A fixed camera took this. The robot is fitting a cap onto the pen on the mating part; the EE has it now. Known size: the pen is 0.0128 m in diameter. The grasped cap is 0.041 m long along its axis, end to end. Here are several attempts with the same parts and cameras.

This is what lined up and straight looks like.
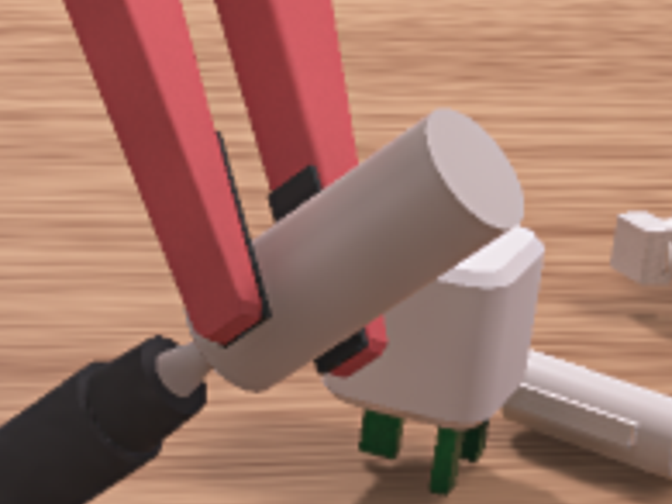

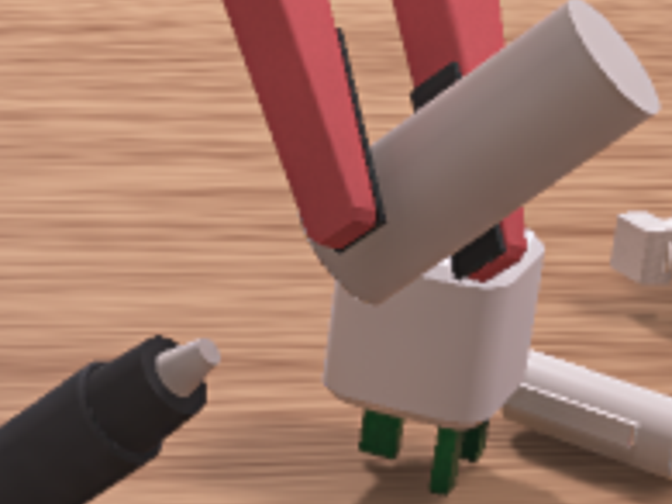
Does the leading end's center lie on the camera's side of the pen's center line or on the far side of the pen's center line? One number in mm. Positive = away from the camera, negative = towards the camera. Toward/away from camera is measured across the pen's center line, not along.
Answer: +3.6

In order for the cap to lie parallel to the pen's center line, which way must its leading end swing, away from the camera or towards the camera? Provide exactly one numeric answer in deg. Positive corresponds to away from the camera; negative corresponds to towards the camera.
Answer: +9.0

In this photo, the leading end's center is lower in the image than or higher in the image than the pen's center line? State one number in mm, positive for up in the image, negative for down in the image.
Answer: +1.0

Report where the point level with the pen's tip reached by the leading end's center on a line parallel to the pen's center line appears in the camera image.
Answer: (217, 335)

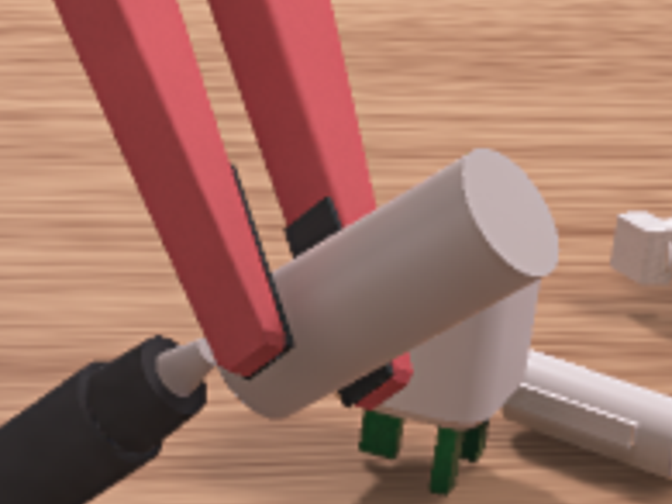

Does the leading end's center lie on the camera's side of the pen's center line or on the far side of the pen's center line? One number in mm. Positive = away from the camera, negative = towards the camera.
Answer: -2.6

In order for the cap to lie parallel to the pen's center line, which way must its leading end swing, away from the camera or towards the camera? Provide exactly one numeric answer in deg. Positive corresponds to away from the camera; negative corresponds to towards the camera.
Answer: -2.0

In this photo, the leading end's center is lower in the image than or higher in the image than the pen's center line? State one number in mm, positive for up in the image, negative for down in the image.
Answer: -4.1

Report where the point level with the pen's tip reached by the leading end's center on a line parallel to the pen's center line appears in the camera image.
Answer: (218, 384)

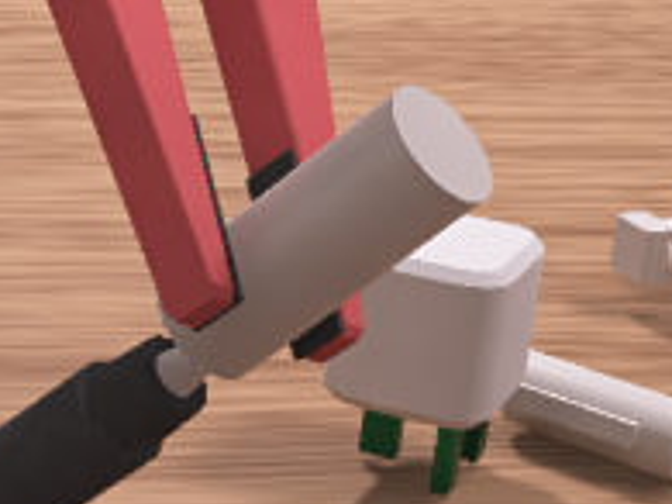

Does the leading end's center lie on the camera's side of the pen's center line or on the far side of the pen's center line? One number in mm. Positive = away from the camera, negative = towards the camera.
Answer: -2.5

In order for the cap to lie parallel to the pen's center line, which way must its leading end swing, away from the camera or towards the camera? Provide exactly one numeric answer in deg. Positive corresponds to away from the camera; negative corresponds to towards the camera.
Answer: +1.3

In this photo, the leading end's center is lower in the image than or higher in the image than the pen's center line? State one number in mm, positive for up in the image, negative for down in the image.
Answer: +3.1

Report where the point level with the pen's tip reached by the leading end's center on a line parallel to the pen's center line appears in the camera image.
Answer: (186, 336)

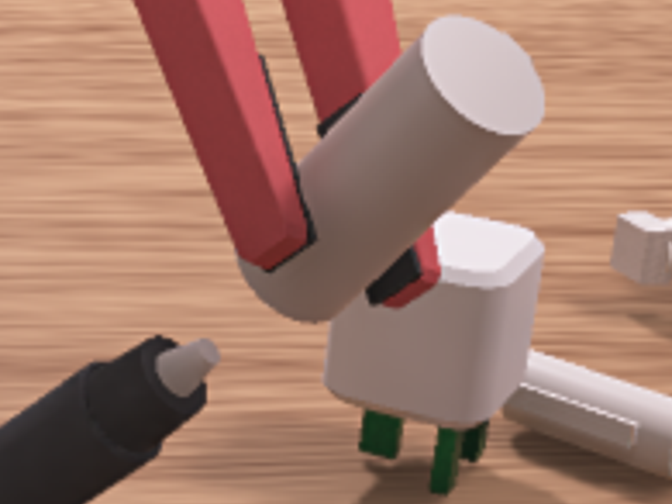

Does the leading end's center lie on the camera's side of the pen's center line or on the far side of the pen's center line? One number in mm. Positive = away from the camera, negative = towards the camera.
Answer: +1.8

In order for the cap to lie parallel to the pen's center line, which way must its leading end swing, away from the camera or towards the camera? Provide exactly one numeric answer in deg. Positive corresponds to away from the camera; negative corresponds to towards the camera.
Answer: -11.3

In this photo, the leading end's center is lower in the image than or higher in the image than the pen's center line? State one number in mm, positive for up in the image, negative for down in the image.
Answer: +2.7

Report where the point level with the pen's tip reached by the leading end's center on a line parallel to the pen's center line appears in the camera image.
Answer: (203, 328)

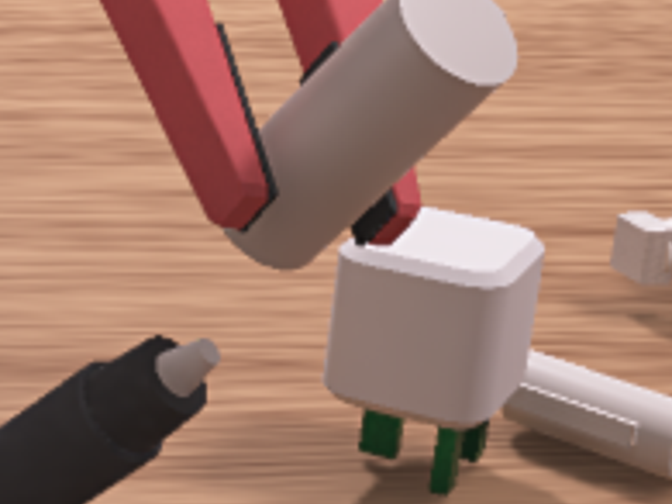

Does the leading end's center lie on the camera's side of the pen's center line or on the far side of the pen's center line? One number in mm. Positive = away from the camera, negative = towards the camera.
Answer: +7.6

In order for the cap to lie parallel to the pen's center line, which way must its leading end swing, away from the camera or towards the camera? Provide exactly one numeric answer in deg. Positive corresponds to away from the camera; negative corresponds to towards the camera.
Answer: -10.2

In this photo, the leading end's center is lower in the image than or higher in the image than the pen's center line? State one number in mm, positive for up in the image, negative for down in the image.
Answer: +9.9

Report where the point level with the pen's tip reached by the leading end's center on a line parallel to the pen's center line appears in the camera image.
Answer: (191, 269)

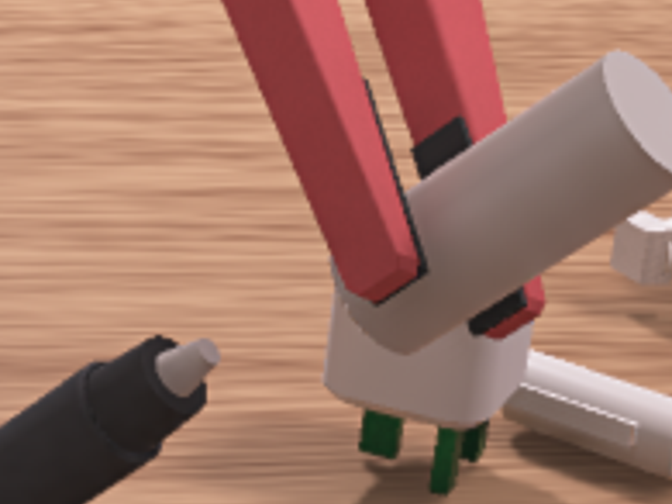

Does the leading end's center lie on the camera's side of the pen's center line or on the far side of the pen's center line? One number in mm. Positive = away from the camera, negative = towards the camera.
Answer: -3.6

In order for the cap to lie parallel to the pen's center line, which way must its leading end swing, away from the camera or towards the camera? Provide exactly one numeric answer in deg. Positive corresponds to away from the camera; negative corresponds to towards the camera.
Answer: +1.0

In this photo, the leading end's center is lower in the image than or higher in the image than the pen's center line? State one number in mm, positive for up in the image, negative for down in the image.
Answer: -5.8

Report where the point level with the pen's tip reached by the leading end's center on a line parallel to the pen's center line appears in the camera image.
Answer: (222, 397)

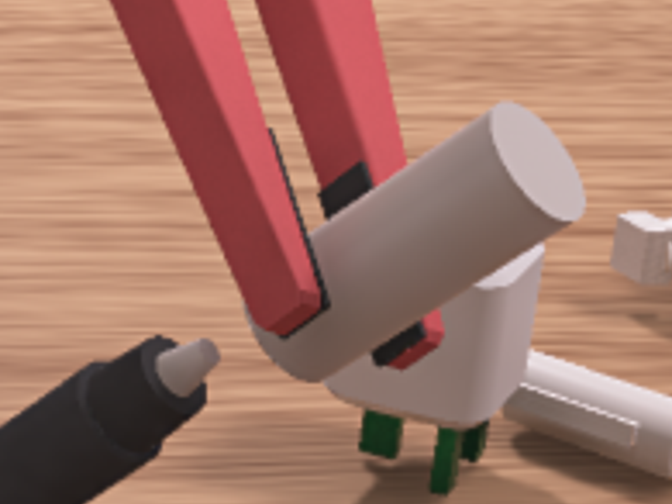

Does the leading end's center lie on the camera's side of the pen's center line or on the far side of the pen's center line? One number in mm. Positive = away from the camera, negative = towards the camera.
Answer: +6.2

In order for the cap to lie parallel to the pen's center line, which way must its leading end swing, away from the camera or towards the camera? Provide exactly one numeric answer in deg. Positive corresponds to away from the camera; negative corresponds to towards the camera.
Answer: +0.8

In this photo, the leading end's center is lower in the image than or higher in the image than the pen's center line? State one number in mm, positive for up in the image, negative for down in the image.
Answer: -3.0

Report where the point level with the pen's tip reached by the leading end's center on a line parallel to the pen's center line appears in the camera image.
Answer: (245, 355)
